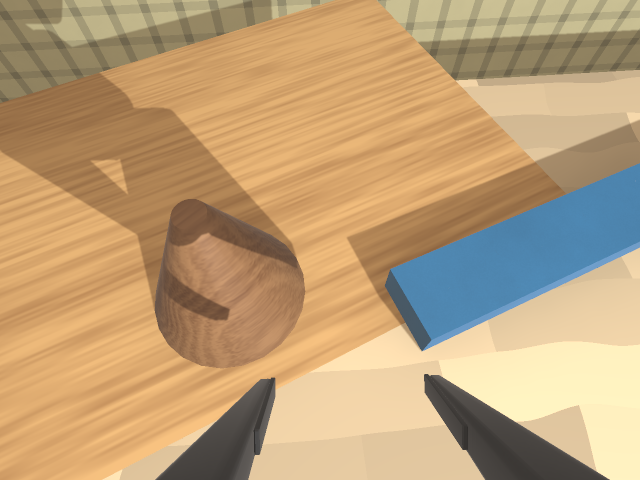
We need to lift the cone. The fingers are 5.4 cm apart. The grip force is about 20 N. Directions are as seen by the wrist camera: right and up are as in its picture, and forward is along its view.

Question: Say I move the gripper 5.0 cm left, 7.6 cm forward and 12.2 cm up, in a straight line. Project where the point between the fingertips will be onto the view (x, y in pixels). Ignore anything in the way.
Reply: (248, 113)

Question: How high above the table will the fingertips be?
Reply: 5.4 cm

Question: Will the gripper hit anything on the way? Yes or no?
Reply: Yes

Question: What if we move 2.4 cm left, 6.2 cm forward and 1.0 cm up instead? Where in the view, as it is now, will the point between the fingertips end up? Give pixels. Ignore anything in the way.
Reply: (293, 323)

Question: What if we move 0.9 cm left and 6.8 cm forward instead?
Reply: (323, 339)

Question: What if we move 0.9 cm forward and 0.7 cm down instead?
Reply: (348, 394)

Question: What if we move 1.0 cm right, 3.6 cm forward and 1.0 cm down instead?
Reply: (367, 379)
